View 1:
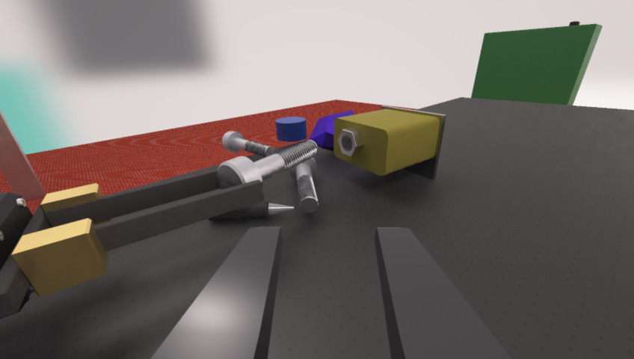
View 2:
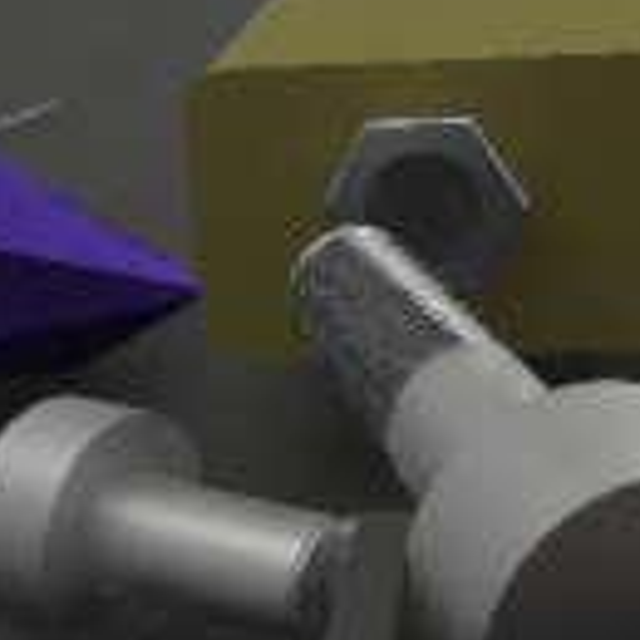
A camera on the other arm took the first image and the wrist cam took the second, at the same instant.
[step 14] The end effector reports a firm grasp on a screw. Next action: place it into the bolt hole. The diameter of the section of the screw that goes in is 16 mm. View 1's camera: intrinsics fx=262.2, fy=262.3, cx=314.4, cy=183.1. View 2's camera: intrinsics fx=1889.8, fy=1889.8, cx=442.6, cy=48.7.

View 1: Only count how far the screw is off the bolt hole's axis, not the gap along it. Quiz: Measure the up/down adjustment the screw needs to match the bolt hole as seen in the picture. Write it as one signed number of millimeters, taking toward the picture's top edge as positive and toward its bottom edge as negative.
-3 mm

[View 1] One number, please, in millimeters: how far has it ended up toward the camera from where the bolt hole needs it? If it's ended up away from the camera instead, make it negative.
-4 mm

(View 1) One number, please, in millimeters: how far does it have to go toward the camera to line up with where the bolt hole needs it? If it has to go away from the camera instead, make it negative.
+4 mm

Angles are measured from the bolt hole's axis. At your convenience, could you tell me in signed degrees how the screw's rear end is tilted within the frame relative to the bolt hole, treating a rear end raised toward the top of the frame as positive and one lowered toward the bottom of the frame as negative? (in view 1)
-7°

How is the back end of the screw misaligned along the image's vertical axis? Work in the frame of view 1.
Tilted down

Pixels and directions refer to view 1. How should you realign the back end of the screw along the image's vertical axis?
Tilt it up

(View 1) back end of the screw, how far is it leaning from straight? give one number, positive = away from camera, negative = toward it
-20°
